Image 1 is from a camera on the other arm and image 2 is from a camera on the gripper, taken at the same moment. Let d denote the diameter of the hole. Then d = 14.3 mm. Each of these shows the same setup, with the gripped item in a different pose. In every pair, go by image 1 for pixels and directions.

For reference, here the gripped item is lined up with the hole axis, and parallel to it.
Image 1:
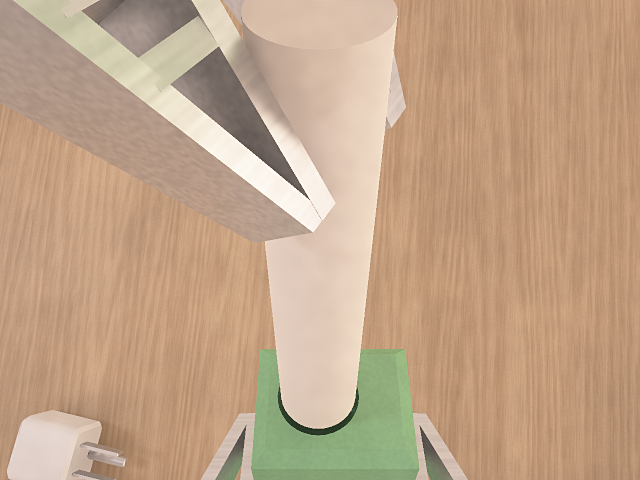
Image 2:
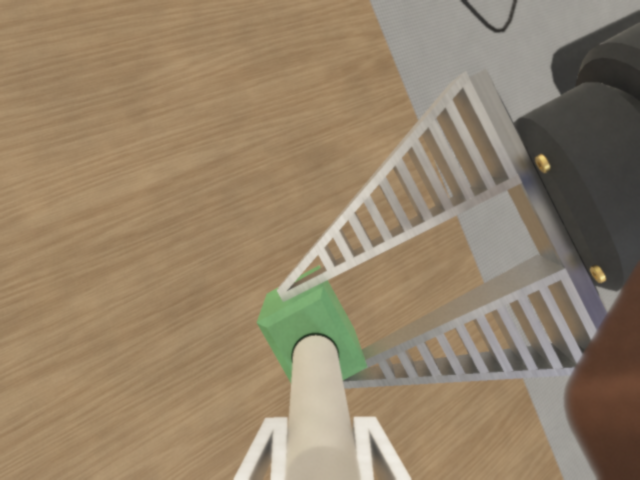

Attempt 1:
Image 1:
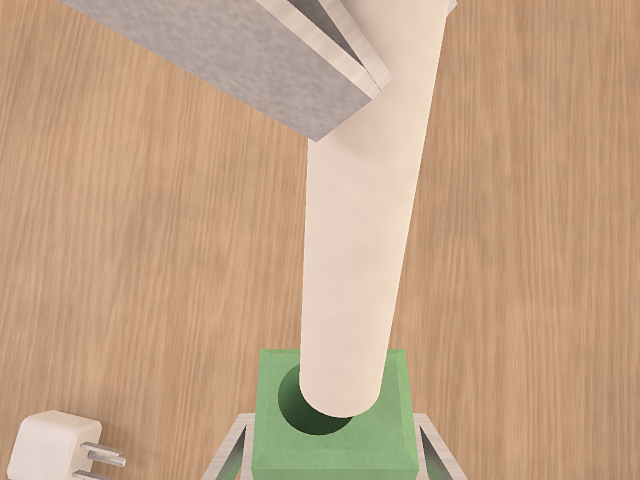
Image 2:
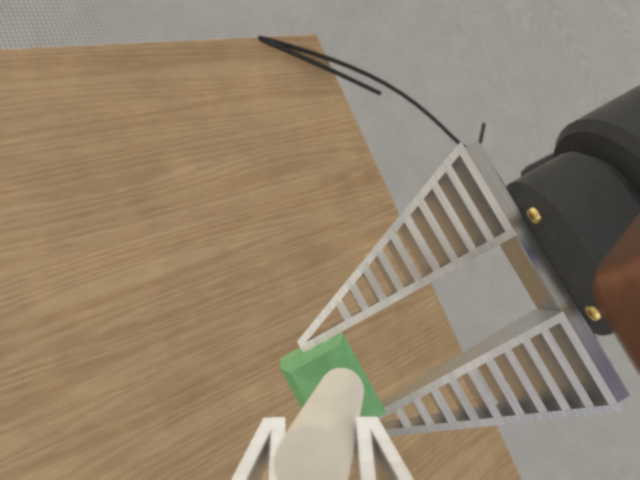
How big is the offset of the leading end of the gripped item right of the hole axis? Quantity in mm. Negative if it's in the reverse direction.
+4
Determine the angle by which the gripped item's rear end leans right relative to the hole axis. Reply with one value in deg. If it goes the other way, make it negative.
+2.0
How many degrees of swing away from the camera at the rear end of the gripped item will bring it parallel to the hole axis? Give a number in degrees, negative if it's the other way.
-10.4
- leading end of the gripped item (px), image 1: (339, 386)
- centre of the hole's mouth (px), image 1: (318, 395)

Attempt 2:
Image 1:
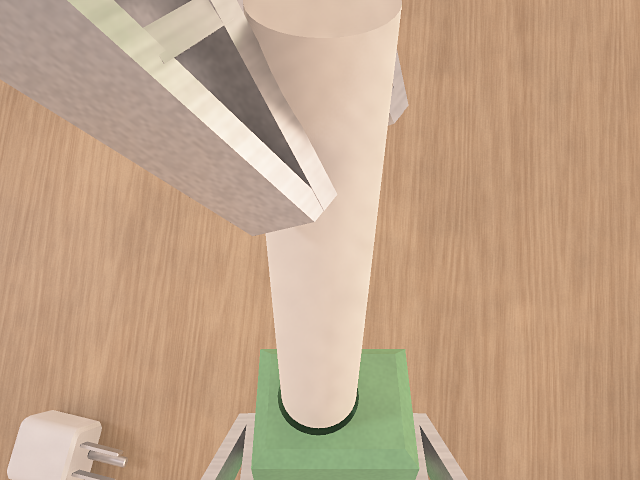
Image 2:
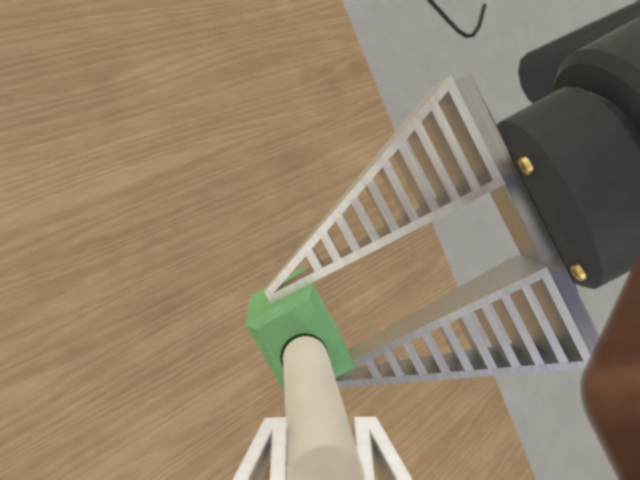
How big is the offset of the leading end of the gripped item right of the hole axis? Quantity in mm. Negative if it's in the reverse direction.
0
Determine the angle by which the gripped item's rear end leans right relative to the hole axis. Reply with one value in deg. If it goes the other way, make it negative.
+0.2
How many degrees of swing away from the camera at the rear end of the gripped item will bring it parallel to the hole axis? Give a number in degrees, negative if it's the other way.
-0.3
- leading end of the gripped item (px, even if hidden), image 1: (318, 394)
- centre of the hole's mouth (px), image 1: (318, 395)
